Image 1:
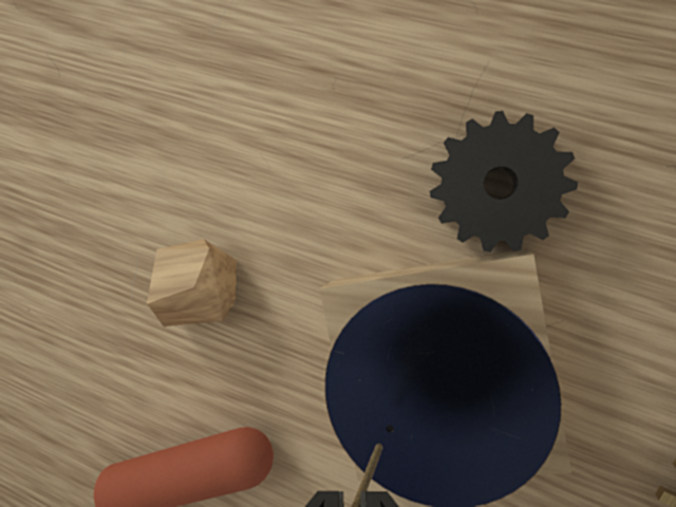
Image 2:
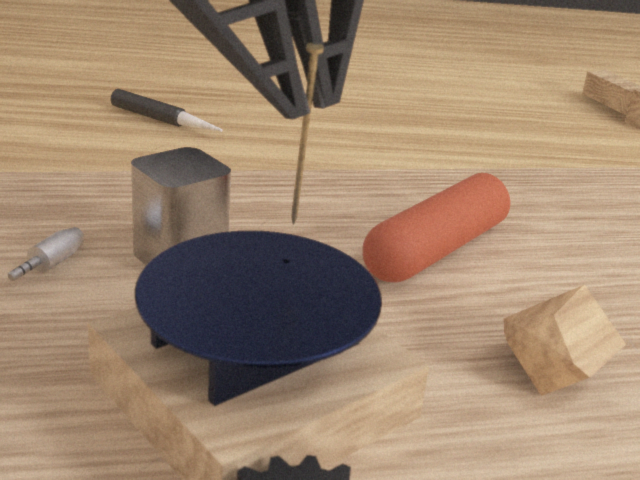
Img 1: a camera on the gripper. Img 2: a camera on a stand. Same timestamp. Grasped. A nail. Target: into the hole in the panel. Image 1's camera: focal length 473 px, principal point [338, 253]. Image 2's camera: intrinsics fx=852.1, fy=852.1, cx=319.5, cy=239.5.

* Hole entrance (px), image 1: [389, 428]
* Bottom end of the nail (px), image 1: [380, 444]
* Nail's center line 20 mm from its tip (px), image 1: [369, 472]
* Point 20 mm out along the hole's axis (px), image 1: [377, 464]
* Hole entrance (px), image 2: [285, 261]
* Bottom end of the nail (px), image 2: [293, 224]
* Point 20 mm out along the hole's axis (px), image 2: [290, 199]
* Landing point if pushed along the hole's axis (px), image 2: [290, 263]
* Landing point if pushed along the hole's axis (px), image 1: [387, 423]
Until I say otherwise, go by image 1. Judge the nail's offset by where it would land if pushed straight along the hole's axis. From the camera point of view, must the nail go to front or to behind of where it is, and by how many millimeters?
To behind, 1.4 mm
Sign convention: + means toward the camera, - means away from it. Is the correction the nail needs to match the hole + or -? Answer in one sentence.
The correction is -.
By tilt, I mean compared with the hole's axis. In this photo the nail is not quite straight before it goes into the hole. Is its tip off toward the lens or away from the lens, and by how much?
Away from the lens, 10°
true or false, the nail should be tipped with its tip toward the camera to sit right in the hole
true
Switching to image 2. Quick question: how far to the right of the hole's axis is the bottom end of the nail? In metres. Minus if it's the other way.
0.0013
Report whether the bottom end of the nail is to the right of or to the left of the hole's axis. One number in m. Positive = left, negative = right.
-0.0013
